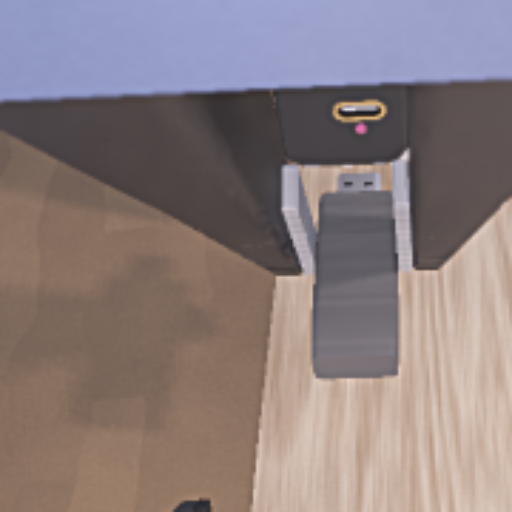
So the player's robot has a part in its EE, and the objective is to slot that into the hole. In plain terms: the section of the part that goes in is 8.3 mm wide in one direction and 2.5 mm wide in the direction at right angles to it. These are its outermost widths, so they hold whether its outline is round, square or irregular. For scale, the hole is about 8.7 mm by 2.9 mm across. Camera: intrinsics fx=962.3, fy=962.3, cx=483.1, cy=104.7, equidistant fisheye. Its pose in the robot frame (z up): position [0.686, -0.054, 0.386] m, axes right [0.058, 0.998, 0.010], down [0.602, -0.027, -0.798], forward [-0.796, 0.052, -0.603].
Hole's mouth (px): x=359, y=110
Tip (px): x=359, y=177
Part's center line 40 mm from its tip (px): x=355, y=345
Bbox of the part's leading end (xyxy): [337, 171, 381, 182]
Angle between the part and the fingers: 66 degrees
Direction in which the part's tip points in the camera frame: [-0.08, -0.60, 0.80]
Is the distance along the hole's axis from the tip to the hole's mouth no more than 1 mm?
No
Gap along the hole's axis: 15.4 mm
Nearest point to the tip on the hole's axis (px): x=358, y=161
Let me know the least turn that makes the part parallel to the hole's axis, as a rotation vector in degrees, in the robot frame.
[0, 0, 0]
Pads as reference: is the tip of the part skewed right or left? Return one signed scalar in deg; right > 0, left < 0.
+1
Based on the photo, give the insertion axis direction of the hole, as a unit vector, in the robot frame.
[-1.00, -0.03, 0.00]
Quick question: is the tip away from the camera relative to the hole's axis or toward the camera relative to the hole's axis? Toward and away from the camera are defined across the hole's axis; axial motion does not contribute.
Away
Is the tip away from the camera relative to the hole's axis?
Yes
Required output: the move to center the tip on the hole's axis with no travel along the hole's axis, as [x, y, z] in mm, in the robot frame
[0.0, 0.1, 3.8]
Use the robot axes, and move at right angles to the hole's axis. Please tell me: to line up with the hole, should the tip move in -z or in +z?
+z
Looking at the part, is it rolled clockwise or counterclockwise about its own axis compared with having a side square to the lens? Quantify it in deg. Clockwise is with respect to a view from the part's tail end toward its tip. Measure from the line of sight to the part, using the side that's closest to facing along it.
Counterclockwise, 5 degrees
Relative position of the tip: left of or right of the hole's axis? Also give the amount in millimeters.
Right, 0.2 mm
